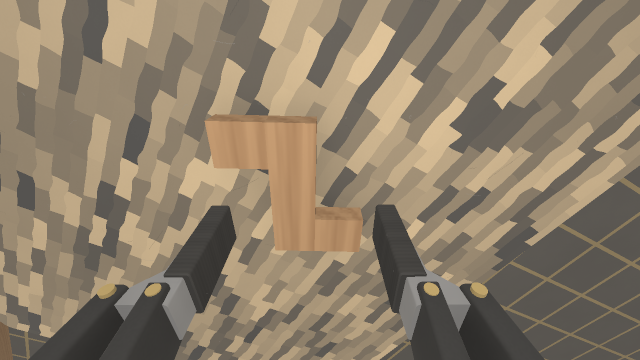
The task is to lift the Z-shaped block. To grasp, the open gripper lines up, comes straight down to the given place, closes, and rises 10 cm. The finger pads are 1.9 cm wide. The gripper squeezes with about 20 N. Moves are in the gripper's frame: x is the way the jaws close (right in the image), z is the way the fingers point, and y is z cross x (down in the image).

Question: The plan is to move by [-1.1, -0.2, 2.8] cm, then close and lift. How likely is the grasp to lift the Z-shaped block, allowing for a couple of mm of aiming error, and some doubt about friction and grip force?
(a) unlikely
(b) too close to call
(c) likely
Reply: c

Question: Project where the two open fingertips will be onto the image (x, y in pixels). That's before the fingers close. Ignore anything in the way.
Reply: [229, 192] and [347, 191]
